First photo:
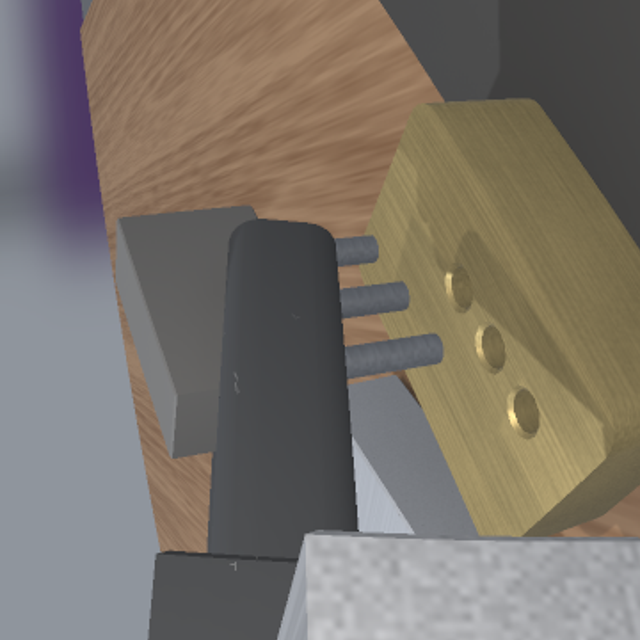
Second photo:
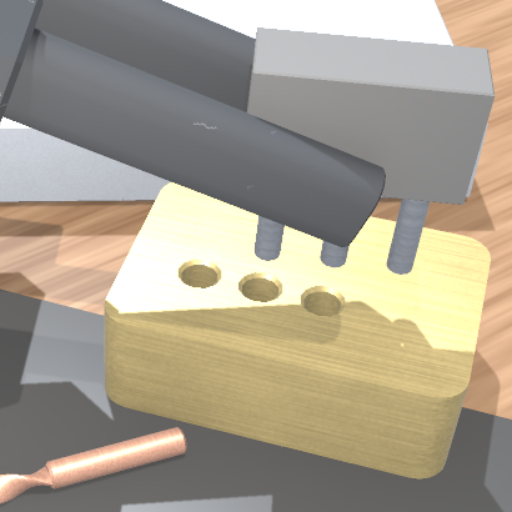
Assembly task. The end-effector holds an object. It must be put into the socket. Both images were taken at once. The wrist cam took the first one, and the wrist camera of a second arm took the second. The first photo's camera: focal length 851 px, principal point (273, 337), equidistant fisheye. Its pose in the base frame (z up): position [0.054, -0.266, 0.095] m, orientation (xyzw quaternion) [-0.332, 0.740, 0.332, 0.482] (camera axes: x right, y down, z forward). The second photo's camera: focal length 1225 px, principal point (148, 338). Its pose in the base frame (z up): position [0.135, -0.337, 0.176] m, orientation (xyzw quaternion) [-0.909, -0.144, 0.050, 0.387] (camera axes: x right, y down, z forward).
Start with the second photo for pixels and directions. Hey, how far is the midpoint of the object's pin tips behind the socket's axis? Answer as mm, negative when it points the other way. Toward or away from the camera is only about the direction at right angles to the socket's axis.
-1.4
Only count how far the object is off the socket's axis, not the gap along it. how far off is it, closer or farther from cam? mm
closer, 1.4 mm
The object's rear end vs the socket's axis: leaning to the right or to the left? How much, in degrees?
1.3 deg right
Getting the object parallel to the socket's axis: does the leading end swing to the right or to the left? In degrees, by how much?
1.3 deg right
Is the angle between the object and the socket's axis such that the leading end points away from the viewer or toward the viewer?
away
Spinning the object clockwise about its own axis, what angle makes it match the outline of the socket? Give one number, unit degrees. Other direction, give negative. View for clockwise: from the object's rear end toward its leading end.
11.3
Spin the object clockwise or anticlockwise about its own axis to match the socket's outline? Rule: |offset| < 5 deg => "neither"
clockwise
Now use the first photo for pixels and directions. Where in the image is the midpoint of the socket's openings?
(490, 348)
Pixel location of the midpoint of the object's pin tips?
(402, 295)
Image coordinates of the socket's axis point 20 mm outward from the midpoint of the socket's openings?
(378, 372)
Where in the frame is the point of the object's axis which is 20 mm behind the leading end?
(285, 311)
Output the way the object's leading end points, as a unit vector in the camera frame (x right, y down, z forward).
[0.94, -0.13, 0.32]
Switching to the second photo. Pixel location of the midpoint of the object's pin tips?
(333, 258)
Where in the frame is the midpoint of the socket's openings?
(260, 287)
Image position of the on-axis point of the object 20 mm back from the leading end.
(350, 171)
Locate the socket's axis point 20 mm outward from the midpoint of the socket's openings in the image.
(270, 203)
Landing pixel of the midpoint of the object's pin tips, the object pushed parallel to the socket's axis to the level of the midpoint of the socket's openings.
(326, 300)
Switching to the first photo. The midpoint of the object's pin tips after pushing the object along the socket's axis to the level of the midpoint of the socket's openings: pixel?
(457, 286)
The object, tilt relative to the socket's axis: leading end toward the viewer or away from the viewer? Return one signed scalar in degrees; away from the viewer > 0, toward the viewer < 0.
0.6
